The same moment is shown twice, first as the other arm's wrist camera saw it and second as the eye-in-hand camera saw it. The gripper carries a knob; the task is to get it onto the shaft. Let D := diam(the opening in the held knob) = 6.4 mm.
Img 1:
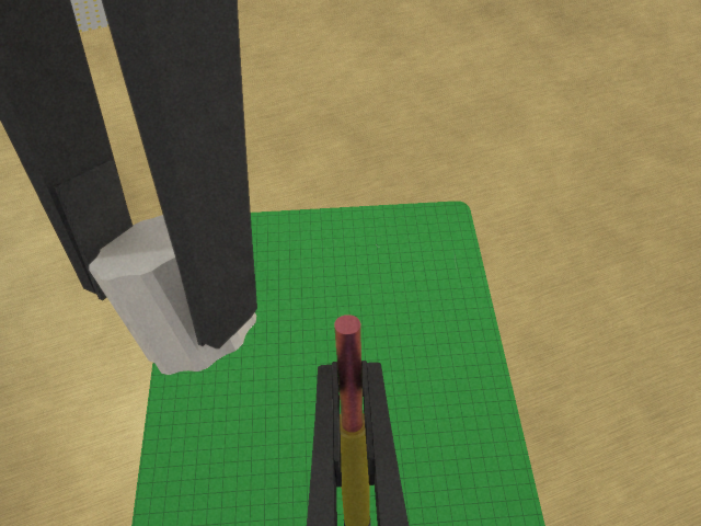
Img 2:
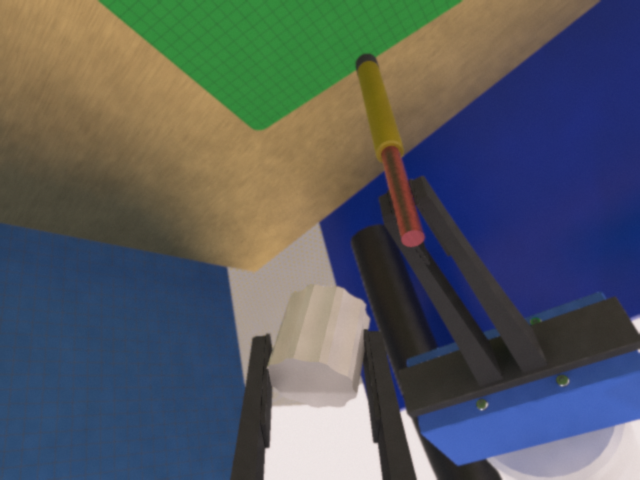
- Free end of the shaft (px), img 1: (347, 324)
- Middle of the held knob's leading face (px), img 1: (203, 333)
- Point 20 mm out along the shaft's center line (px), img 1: (344, 258)
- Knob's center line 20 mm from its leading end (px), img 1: (161, 257)
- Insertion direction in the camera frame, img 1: [0.03, 0.76, 0.65]
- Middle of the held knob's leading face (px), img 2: (328, 310)
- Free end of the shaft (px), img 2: (412, 238)
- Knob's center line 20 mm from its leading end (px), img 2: (313, 371)
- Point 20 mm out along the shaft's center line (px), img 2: (428, 296)
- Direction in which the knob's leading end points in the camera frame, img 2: [0.21, -0.69, 0.70]
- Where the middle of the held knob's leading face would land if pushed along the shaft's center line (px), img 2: (327, 293)
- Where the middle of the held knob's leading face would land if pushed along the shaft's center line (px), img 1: (209, 353)

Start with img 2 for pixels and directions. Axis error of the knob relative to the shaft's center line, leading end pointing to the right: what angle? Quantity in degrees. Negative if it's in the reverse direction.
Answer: 14

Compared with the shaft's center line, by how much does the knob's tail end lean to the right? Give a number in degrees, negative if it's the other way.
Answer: -14

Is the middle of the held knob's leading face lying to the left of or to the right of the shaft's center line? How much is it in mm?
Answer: Left, 26.2 mm

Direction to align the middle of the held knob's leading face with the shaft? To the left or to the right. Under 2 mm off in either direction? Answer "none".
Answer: Right

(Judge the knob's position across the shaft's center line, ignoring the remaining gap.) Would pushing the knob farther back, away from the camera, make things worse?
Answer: Yes

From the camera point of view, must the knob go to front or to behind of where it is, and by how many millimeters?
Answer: To front, 17.5 mm
